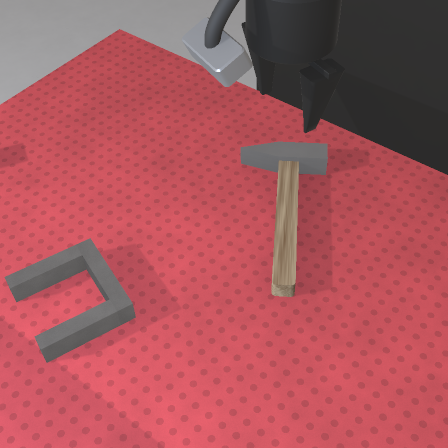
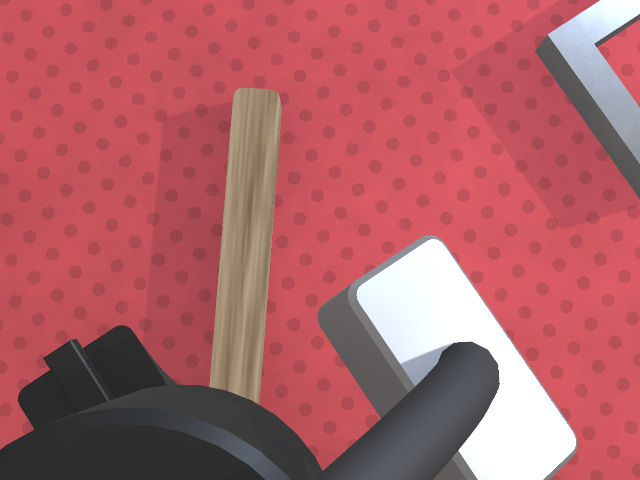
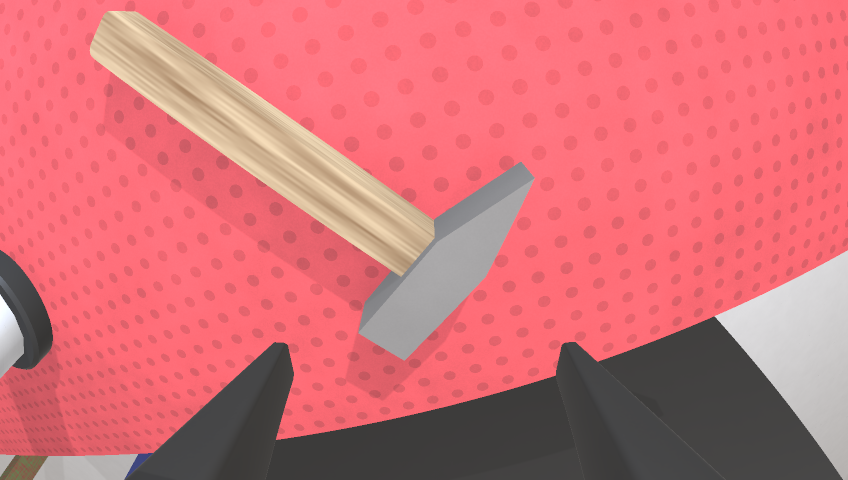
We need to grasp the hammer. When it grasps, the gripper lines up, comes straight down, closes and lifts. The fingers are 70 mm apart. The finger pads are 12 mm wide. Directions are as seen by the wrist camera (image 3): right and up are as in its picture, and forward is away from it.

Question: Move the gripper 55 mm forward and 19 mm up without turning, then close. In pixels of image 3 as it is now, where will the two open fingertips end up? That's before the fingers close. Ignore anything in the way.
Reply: (332, 272) and (517, 272)

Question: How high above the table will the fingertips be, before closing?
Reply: 27 mm

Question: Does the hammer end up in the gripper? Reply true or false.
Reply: false

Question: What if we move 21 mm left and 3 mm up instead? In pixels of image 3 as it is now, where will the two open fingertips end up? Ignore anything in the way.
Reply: (220, 343) and (481, 350)

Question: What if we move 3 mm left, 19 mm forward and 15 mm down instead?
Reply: (301, 388) and (527, 389)

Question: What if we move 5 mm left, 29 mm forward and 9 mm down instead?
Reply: (303, 361) and (516, 362)

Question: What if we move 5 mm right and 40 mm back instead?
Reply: (254, 417) and (646, 410)

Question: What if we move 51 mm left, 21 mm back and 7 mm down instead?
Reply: (94, 388) and (351, 421)

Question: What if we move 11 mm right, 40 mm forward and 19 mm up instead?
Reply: (354, 274) and (556, 273)

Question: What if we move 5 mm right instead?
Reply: (309, 360) and (576, 357)
